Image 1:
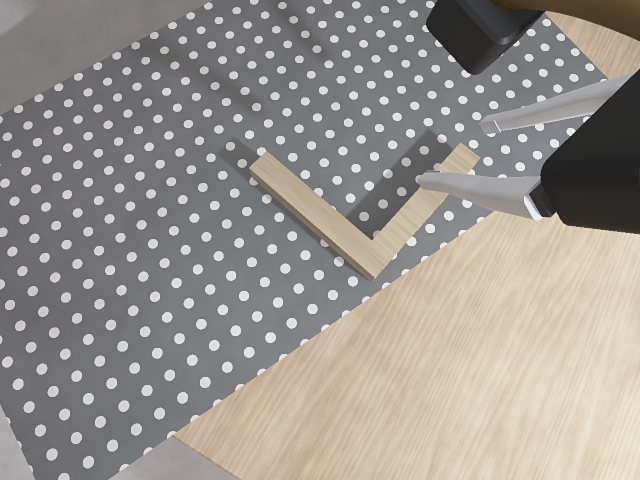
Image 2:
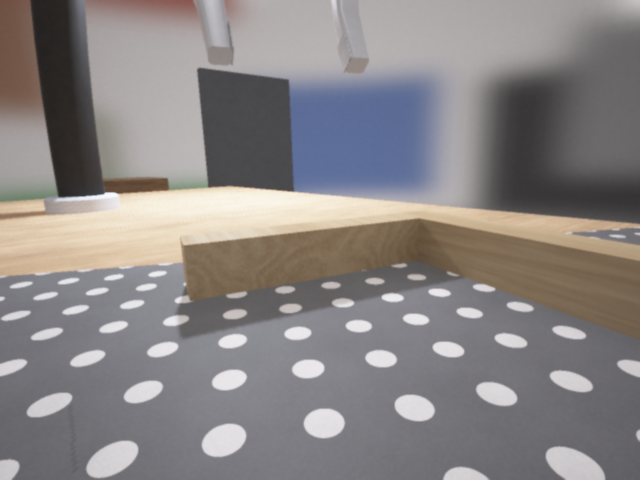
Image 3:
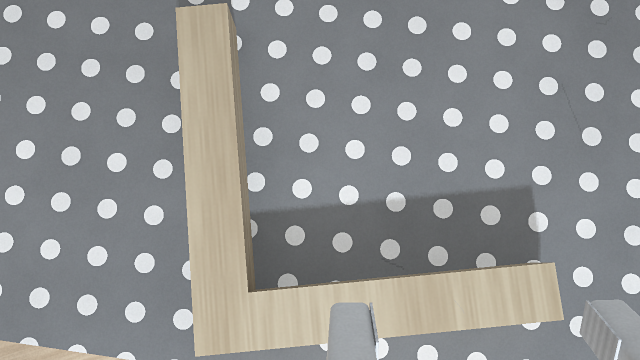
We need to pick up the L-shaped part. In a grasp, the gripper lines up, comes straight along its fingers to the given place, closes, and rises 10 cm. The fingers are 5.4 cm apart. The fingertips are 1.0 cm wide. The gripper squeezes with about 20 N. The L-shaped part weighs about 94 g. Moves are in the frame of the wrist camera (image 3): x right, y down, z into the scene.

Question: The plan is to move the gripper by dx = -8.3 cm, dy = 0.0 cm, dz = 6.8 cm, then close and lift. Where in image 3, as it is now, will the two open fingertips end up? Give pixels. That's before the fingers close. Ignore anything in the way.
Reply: [138, 272] and [278, 271]

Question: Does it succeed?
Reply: No
